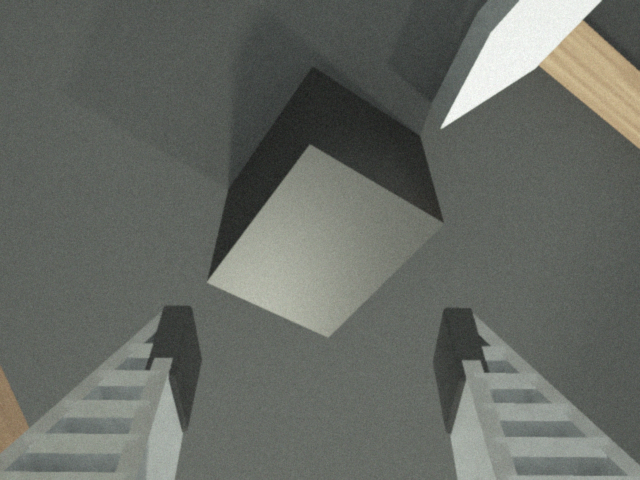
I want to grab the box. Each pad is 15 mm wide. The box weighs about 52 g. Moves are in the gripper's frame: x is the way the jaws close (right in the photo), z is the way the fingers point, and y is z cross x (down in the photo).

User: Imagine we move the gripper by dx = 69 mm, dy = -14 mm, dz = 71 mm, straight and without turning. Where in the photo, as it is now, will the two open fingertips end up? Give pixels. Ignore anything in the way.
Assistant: (463, 124) and (636, 126)

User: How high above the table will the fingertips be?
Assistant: 53 mm

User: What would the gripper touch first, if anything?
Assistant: Nothing
